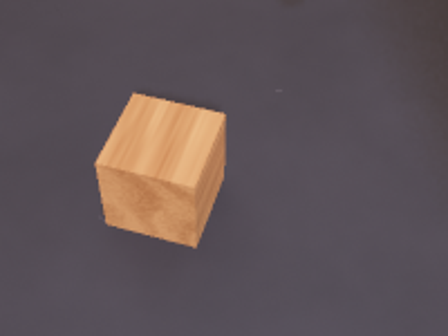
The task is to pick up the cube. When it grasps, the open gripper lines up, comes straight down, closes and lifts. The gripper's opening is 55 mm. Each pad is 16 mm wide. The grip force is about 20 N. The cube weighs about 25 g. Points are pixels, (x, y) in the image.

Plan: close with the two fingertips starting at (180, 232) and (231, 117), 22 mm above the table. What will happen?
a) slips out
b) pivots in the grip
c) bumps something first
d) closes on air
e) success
e
